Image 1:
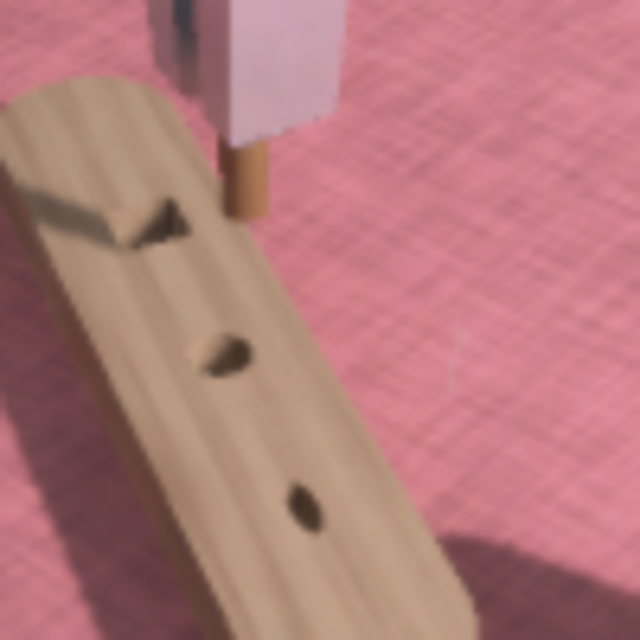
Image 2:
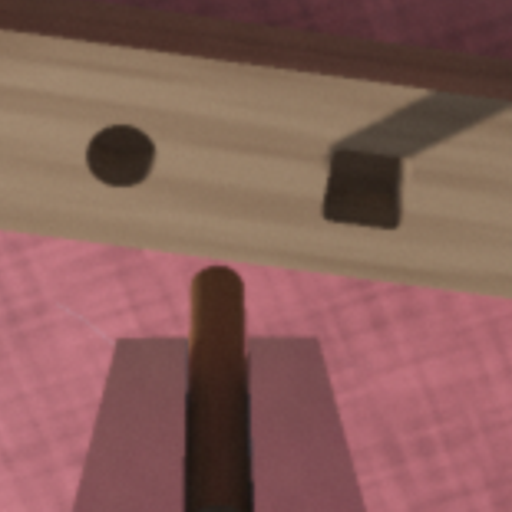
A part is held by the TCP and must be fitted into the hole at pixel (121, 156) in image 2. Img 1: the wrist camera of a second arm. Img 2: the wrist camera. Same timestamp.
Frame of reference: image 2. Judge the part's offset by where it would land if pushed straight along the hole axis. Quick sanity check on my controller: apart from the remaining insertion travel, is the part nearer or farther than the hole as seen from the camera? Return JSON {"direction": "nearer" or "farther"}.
{"direction": "farther"}

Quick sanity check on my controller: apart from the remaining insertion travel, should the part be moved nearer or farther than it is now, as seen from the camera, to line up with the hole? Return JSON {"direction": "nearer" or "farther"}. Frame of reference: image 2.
{"direction": "nearer"}

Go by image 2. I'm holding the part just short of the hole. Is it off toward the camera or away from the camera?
It's off away from the camera.

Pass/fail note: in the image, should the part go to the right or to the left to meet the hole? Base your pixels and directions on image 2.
To the left
